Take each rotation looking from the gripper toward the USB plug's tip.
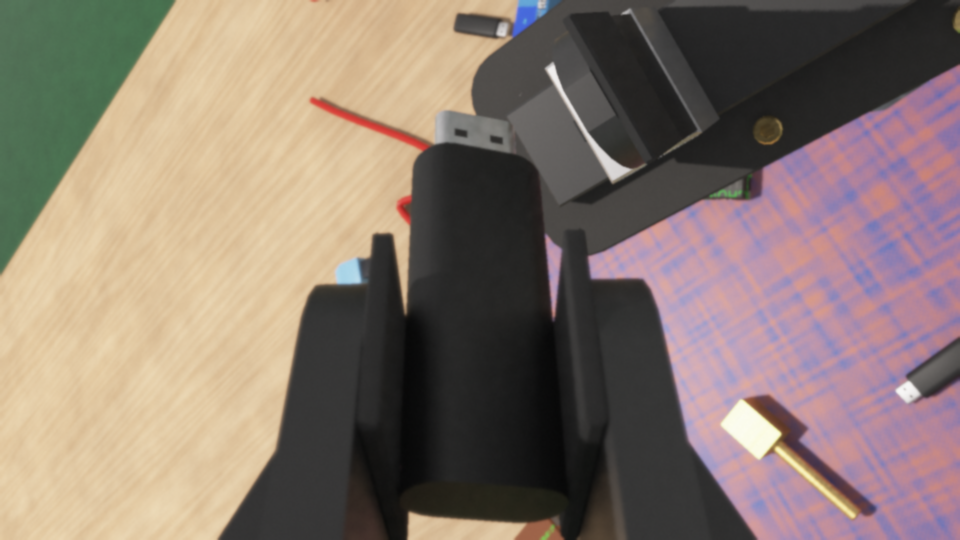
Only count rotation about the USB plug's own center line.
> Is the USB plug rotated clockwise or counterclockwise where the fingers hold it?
clockwise

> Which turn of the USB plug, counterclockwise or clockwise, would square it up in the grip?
counterclockwise
